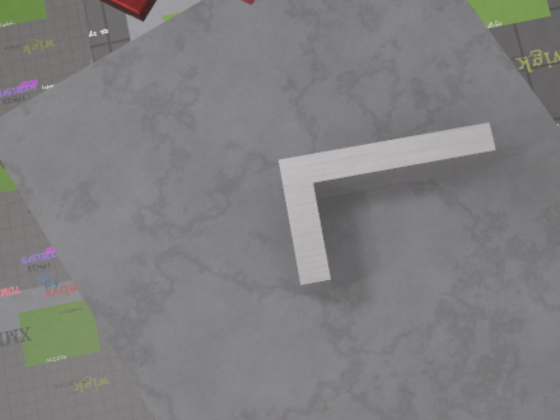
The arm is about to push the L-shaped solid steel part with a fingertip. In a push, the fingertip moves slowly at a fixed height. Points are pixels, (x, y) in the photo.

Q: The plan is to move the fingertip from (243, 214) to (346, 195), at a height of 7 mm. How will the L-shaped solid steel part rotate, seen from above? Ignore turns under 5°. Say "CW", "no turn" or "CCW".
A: no turn
